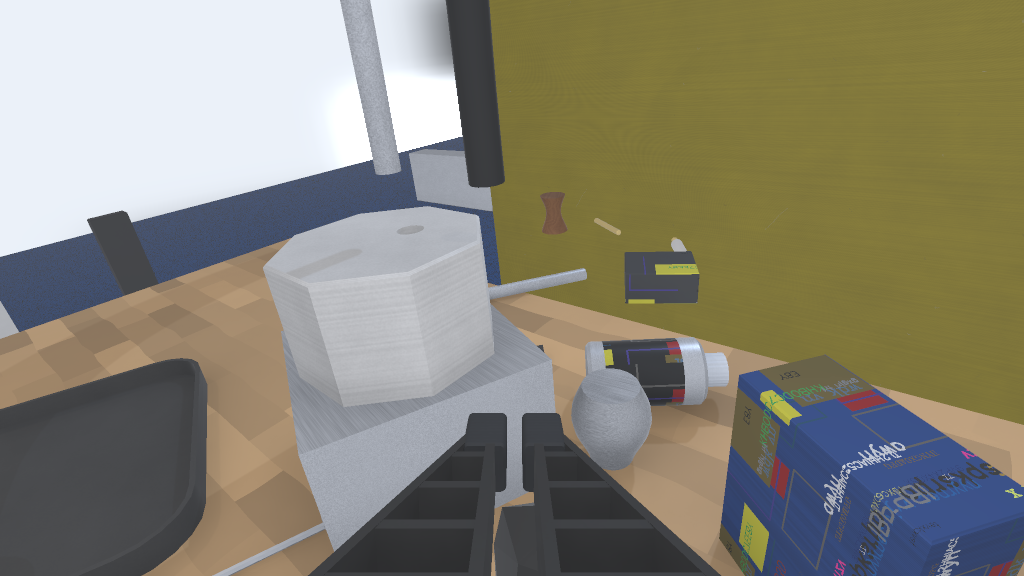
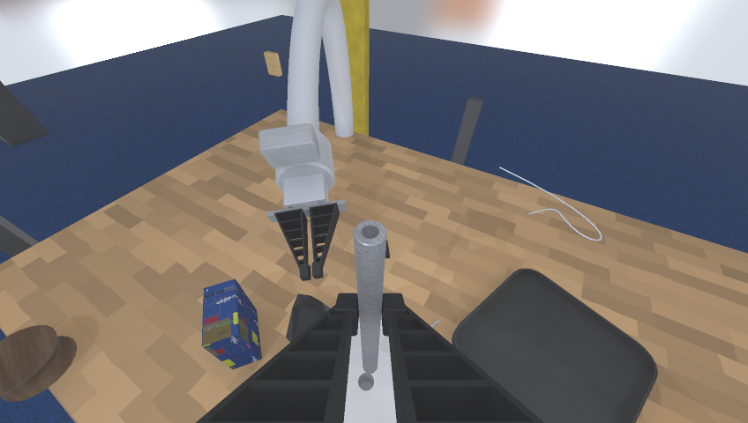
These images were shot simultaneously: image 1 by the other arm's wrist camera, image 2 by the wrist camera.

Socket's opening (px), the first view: [410, 229]
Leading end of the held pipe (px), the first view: [388, 171]
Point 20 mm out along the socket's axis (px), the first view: [401, 181]
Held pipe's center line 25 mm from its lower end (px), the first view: [375, 102]
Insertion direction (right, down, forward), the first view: [0.09, 0.90, 0.42]
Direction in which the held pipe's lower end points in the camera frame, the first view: [0.09, 0.90, 0.43]
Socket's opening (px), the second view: [366, 381]
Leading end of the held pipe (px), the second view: [370, 365]
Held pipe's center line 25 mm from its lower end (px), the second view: [370, 353]
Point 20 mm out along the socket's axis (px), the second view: [366, 374]
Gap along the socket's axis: 25.0 mm
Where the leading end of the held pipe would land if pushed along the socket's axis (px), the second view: [369, 375]
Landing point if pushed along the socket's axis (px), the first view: [401, 233]

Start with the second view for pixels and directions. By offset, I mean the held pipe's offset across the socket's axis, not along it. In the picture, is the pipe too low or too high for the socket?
It's too high in the picture.

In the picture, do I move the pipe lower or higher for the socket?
Move it lower in the picture.

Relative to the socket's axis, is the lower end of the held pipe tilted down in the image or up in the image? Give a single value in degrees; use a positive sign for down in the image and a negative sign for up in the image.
0

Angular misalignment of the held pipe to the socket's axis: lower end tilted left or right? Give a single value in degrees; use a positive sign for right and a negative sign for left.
0

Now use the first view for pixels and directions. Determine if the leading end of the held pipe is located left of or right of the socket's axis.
Left

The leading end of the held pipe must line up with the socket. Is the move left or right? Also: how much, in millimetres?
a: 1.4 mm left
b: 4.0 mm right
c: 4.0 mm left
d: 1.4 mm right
b
